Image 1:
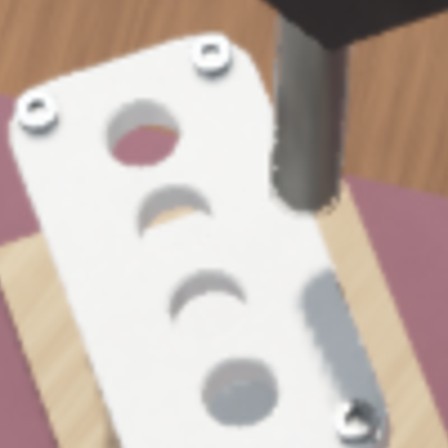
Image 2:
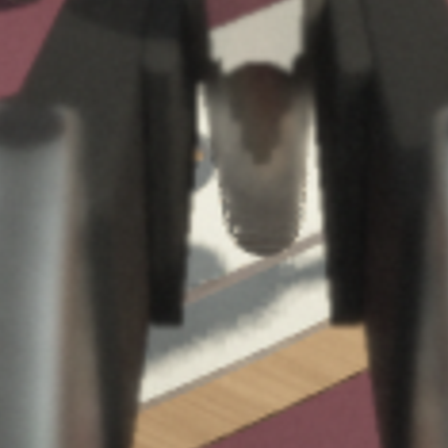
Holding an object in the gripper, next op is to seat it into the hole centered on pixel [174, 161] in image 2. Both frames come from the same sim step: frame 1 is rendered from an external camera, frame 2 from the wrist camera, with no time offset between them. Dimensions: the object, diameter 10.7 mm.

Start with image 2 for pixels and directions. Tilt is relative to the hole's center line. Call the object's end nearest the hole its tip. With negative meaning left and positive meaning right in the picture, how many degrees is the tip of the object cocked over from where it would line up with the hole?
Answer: 2°

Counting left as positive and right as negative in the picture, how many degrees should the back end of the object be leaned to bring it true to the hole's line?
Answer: -2°

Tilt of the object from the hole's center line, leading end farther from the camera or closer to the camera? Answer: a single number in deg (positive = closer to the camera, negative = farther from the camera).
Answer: -11

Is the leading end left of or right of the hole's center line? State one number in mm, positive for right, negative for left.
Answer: 12

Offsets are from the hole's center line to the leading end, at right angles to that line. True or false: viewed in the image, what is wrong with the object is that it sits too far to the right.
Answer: True

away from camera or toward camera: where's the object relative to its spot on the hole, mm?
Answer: toward camera, 16 mm
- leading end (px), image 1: (304, 191)
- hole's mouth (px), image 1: (206, 305)
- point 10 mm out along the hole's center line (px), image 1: (194, 268)
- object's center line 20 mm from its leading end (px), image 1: (309, 117)
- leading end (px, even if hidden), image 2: (263, 220)
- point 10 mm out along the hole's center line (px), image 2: (171, 131)
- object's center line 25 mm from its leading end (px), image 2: (262, 176)
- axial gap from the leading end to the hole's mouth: 12 mm
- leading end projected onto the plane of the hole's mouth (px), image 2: (263, 252)
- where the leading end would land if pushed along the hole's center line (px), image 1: (317, 236)

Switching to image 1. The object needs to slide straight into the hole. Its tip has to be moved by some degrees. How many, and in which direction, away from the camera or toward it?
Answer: 5 degrees, toward the camera.

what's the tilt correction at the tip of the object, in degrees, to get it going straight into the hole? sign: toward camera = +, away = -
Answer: +5°
